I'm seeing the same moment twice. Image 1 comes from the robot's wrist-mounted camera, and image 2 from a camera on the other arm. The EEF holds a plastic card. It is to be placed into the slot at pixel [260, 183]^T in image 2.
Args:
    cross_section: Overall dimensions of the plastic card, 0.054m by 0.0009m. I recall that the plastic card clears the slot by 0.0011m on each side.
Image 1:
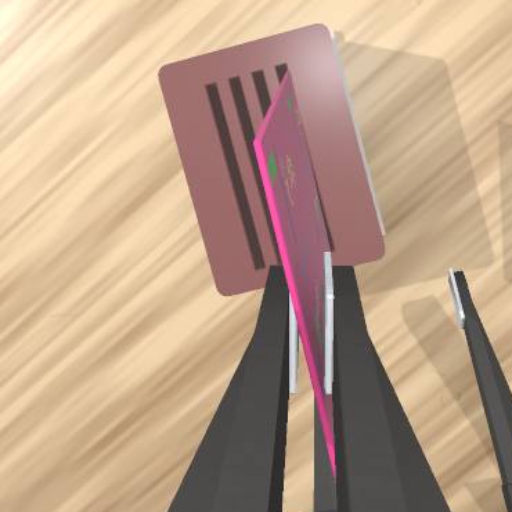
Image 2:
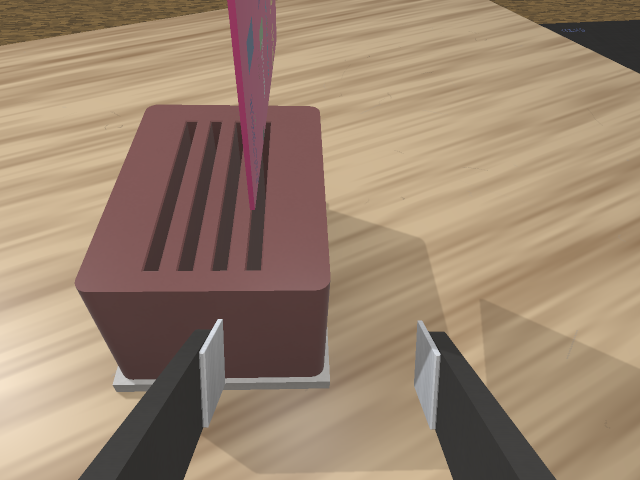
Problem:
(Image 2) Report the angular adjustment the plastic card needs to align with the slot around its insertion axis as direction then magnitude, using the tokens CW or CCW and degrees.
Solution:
CCW 2.7

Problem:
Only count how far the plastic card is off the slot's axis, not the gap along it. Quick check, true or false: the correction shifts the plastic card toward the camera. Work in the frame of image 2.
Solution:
False

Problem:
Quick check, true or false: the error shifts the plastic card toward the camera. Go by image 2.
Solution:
True

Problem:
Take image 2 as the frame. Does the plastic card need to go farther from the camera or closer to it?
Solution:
Farther from the camera, by 2.7 mm.

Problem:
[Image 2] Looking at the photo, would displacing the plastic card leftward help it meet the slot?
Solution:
Yes

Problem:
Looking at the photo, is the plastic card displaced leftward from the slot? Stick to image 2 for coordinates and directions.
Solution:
No

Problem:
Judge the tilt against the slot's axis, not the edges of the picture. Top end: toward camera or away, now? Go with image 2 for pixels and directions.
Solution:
toward

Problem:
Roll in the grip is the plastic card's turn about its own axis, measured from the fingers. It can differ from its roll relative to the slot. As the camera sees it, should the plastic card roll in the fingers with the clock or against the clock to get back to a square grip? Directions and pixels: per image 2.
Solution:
with the clock

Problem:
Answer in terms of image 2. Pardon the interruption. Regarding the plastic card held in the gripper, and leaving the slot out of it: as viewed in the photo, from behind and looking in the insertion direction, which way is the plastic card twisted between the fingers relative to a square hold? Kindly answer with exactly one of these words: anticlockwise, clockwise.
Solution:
anticlockwise
